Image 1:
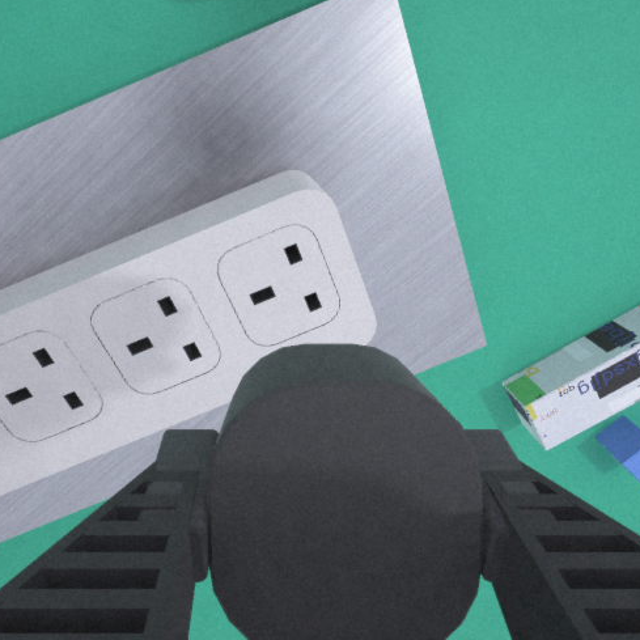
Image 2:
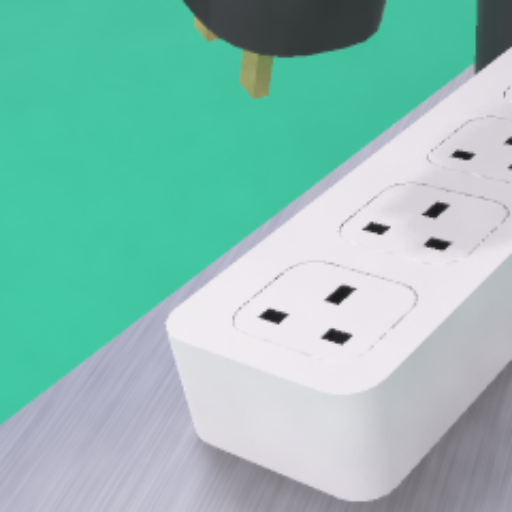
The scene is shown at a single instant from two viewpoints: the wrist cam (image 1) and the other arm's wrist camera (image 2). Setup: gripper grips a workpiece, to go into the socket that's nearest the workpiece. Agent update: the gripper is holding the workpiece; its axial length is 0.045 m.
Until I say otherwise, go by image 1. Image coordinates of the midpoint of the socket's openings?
[280, 288]

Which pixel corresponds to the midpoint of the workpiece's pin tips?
[323, 420]

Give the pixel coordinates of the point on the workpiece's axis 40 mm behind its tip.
[341, 509]

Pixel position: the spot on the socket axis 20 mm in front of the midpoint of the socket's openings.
[287, 312]

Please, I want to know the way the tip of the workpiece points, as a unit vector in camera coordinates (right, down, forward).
[0.03, -0.01, 1.00]

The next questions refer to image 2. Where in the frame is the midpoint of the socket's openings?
[324, 308]

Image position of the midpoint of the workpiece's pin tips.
[265, 55]

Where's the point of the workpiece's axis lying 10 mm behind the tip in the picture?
[271, 14]

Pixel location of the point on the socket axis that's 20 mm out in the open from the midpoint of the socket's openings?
[314, 244]

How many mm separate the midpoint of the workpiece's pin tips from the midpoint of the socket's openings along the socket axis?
68.5 mm

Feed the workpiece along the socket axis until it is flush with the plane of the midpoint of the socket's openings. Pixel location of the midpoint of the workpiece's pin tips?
[307, 302]

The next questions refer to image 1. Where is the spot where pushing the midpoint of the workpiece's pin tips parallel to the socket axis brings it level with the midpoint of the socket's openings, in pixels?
[286, 301]

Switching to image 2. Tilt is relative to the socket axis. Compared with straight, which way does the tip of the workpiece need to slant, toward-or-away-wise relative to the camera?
Toward the camera

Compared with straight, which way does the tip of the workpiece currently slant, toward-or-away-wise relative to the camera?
Away from the camera

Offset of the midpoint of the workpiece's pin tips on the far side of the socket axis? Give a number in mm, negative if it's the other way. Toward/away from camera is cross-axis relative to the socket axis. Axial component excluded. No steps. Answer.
4.1

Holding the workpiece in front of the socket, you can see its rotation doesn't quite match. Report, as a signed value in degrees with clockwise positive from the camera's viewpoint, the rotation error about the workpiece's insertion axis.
+21.9 degrees

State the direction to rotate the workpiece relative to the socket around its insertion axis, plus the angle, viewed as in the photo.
counterclockwise, 21.9°

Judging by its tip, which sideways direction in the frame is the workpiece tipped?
Left

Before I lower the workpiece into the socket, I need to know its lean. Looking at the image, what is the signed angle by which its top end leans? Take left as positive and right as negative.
-15.8°

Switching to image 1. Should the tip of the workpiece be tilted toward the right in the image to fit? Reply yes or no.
no

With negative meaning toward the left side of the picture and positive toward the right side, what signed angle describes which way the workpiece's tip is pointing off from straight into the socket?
+2.5°

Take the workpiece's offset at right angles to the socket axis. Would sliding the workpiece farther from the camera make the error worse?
Yes

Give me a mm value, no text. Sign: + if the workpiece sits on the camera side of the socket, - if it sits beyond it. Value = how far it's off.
-6.1
